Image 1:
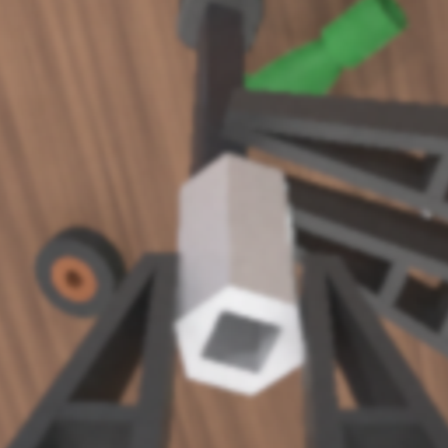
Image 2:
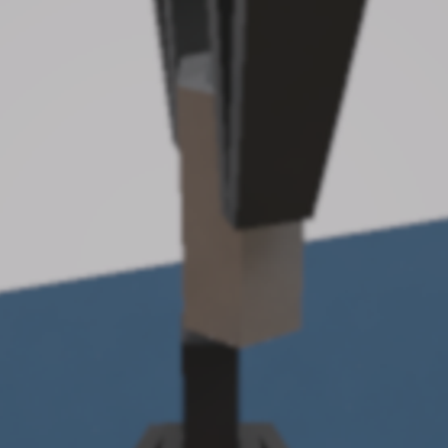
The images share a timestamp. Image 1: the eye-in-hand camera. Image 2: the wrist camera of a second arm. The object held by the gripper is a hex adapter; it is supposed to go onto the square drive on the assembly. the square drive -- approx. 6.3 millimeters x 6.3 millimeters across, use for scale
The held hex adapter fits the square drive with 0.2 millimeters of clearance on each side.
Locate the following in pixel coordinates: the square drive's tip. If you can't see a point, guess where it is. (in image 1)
(217,215)
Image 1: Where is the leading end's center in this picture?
(236,202)
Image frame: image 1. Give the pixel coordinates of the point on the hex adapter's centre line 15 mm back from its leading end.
(238,274)
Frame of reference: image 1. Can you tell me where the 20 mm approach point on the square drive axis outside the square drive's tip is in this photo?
(216,311)
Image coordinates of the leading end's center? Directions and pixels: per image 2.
(242,311)
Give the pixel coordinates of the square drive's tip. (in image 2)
(210,320)
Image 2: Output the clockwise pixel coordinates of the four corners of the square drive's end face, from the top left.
(185,307), (233,306), (235,334), (185,334)
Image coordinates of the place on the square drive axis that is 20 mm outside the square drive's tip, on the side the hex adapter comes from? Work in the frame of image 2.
(208,152)
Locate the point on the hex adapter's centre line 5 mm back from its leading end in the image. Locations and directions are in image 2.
(243,271)
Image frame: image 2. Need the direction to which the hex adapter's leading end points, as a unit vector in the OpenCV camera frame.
[0.02, 0.85, 0.53]
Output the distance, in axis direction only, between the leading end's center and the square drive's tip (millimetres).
1.9
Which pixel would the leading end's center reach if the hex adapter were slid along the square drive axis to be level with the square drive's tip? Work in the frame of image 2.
(242,326)
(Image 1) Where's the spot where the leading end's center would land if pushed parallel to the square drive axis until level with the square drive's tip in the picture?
(236,194)
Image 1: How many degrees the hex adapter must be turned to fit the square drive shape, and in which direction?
2.9° counterclockwise
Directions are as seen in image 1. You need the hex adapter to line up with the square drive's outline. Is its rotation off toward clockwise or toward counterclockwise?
It's off toward clockwise.
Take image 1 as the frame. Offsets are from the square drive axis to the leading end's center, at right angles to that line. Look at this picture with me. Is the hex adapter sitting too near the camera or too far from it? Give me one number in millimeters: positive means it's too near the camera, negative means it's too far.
+2.9 mm
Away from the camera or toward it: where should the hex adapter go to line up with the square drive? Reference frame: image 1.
Away from it
